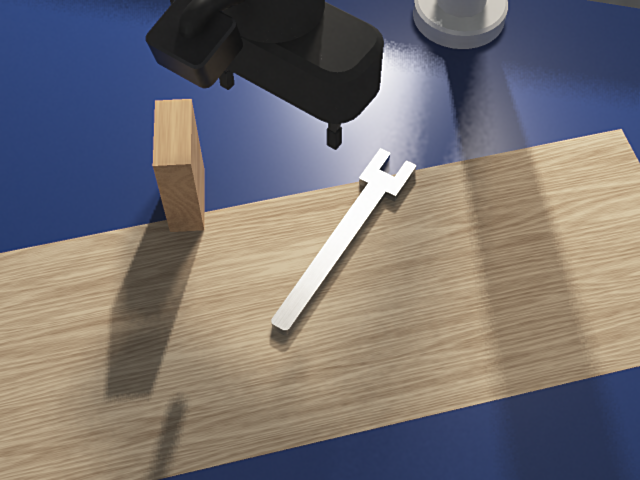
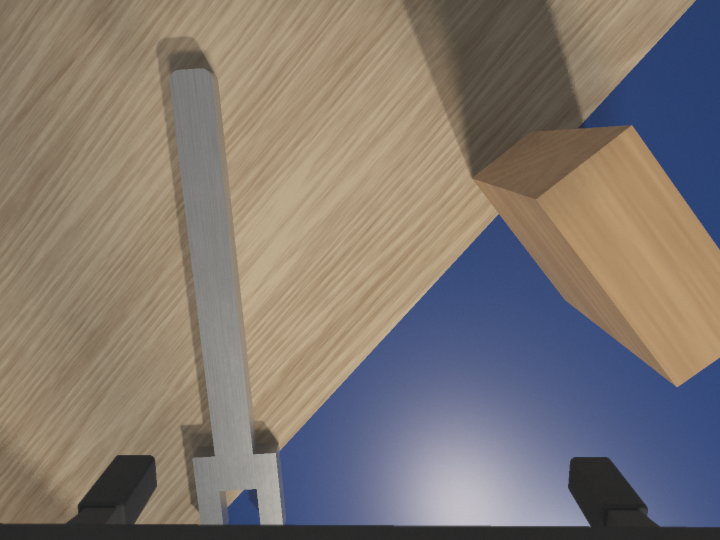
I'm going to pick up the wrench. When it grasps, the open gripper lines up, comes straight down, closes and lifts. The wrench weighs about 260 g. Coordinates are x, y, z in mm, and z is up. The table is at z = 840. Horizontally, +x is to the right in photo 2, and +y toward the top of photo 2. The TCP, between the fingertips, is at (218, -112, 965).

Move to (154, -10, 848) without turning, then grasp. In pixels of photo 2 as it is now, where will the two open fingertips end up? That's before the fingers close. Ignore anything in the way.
(69, 52) and (308, 52)

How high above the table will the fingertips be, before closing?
8 mm

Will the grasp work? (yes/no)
no

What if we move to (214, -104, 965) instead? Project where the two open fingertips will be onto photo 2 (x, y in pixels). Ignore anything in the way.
(138, 439) and (554, 441)

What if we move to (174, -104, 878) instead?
(111, 320) and (362, 321)

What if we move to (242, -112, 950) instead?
(279, 437) and (648, 438)
